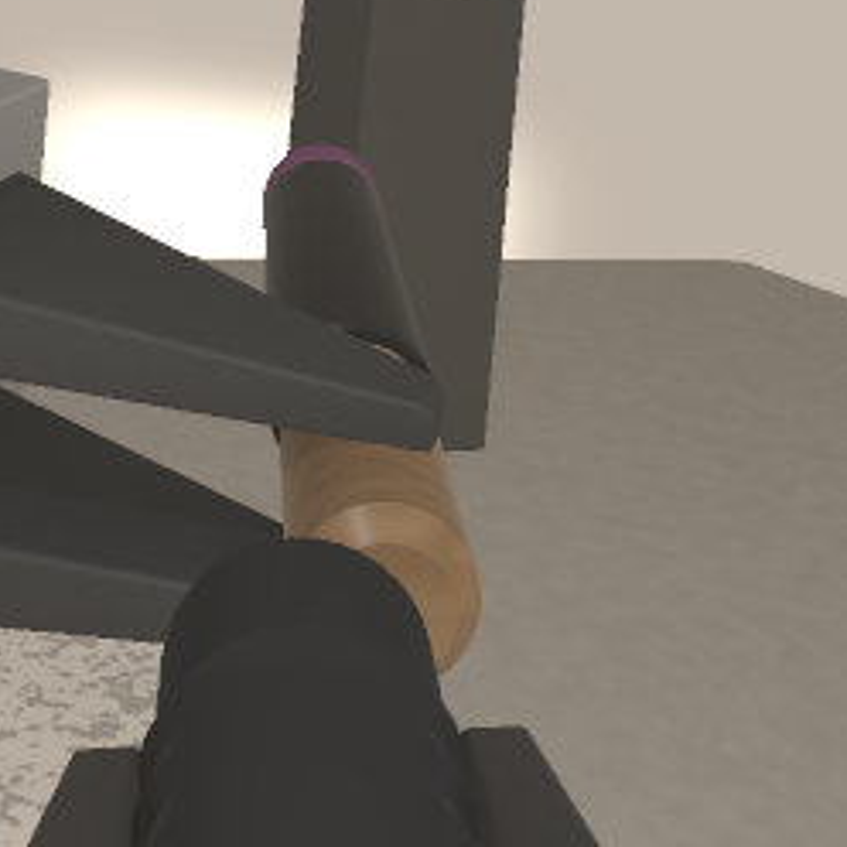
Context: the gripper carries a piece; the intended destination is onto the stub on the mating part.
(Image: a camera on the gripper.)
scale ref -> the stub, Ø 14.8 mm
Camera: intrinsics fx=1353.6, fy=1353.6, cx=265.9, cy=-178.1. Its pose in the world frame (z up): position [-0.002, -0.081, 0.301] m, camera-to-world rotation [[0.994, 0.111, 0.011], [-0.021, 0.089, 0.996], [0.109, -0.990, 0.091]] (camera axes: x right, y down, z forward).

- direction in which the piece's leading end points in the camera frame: [-0.01, -0.02, 1.00]
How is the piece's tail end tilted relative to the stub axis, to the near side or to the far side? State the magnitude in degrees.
0 degrees
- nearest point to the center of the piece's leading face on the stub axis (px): (394,666)
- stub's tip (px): (386,614)
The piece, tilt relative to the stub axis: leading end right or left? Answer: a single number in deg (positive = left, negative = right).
0
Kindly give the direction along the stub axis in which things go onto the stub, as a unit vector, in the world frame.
[0.00, 0.99, 0.11]
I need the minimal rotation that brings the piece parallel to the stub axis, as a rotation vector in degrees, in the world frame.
[0, 0, 0]
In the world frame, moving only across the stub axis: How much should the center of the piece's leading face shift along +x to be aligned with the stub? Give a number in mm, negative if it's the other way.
7
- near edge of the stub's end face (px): (378,543)
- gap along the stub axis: 6 mm
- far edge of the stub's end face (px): (393,685)
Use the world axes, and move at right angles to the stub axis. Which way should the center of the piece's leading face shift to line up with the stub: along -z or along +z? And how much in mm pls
+z, 1 mm
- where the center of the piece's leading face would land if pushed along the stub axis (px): (294,616)
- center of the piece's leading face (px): (297,669)
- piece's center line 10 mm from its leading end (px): (302,772)
